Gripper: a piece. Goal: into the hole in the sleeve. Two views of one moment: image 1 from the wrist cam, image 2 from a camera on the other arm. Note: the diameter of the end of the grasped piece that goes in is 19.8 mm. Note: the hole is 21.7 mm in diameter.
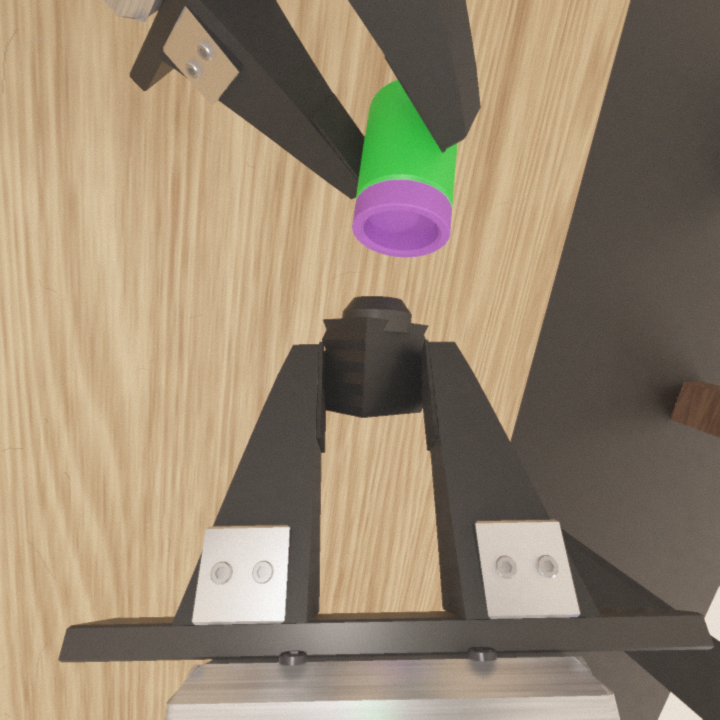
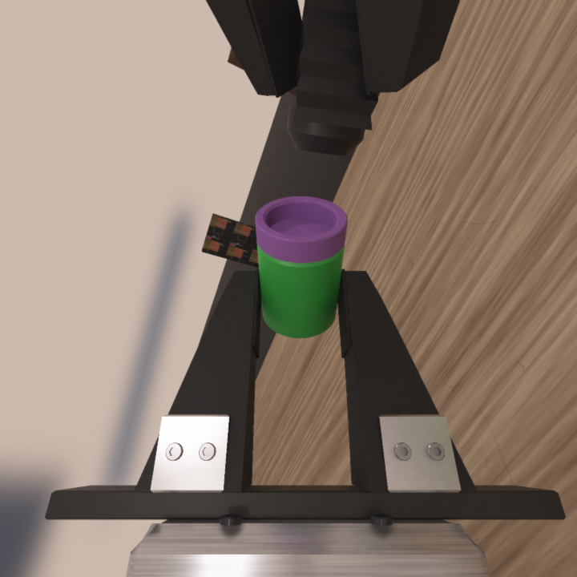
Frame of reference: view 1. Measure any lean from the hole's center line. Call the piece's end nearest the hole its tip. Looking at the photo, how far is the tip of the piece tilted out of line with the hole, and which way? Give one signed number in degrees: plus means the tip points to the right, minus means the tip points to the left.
-4°
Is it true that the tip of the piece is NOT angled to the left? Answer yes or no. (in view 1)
no
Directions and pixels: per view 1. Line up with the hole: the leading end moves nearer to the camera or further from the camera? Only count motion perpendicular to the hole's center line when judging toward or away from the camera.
Nearer
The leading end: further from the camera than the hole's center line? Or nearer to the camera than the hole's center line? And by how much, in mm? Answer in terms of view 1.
3.1 mm further
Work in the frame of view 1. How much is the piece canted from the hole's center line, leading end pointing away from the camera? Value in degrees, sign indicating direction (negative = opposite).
-14
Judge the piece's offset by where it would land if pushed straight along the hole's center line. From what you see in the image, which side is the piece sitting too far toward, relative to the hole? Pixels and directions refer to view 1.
The left
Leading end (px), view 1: [377, 299]
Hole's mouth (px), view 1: [400, 234]
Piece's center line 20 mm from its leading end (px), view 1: [374, 369]
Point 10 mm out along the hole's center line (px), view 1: [396, 266]
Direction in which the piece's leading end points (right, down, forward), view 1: [0.04, -1.00, -0.01]
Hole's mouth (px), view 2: [301, 215]
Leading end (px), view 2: [322, 150]
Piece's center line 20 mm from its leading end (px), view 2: [336, 59]
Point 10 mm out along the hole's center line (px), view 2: [301, 184]
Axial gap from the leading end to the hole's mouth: 19.5 mm
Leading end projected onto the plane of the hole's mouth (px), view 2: [318, 217]
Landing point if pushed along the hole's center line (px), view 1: [385, 238]
